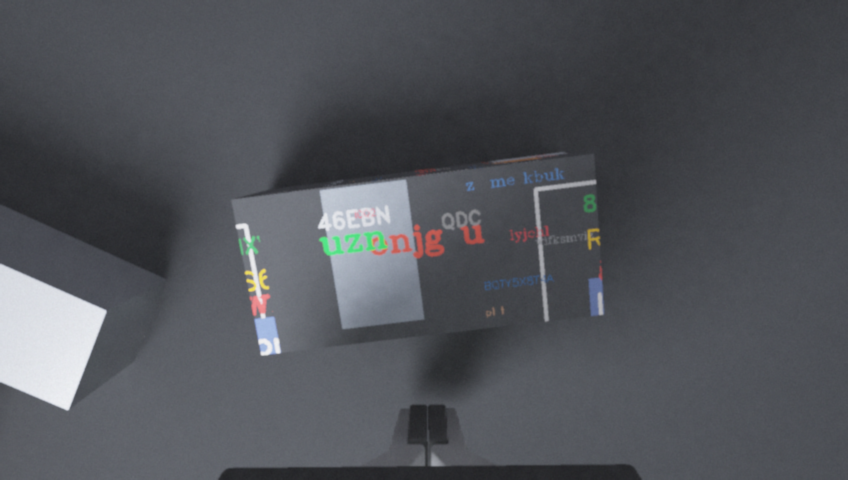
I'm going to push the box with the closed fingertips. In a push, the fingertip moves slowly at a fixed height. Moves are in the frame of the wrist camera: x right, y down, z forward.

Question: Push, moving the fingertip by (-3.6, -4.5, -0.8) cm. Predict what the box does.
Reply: It slides, and turns clockwise by about 20° (seen from above).
